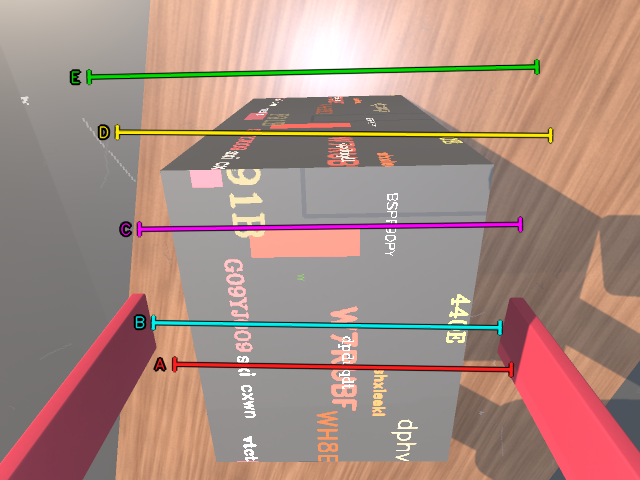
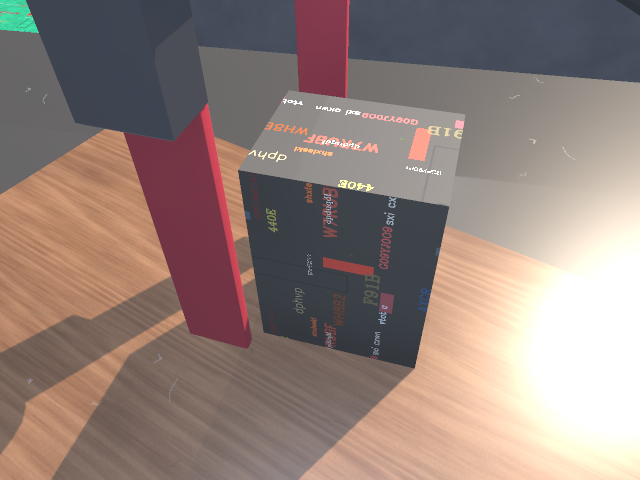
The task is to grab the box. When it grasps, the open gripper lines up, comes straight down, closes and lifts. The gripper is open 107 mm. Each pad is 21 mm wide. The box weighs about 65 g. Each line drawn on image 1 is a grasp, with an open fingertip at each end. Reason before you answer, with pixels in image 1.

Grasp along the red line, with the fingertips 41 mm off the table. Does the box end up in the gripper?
Open fingertips: [174, 364] and [511, 369]
Way in: clear.
Between the pads: nothing. They close 3 mm to the side of it.
Answer: No.
